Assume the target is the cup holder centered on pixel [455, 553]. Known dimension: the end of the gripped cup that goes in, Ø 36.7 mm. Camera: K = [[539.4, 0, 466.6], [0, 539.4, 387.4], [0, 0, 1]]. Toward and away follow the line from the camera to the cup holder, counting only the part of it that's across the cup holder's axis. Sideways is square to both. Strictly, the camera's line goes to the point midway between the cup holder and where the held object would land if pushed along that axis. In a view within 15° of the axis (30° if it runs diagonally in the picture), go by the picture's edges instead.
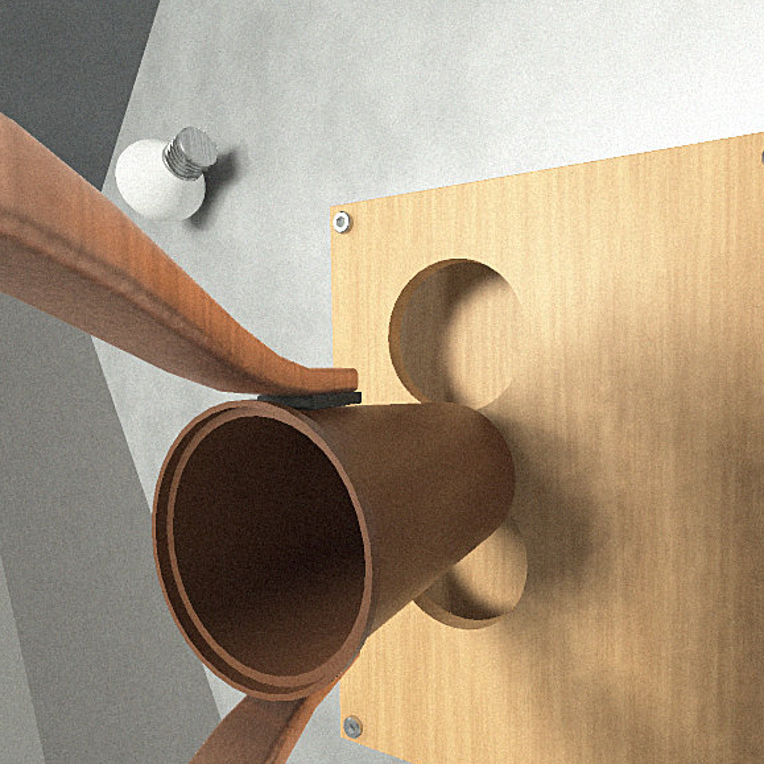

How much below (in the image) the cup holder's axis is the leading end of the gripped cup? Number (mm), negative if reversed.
-18

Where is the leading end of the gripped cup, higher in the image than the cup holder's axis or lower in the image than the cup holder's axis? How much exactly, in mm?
higher, 18 mm

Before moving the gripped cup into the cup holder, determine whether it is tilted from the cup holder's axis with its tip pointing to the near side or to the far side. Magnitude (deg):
0 degrees
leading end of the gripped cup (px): (447, 474)
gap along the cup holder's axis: 3 mm
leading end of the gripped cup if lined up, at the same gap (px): (450, 557)
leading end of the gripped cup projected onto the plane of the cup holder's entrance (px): (452, 472)
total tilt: 1 degree
